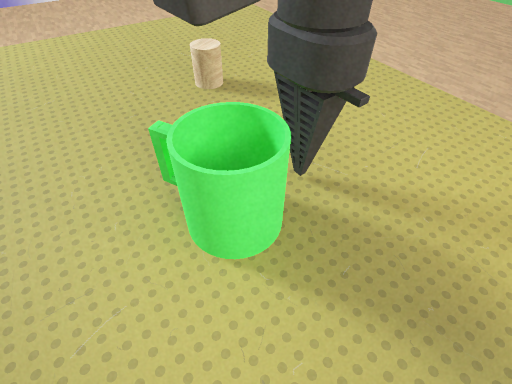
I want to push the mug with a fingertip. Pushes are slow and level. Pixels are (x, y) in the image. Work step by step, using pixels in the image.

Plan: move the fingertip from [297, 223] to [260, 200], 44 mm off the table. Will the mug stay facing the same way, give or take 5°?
Center of mass: [226, 185]
Looking along the push, its line passes 1 mm right of the center of mass.
That leaves almost no lever to turn it.
Answer: Yes.
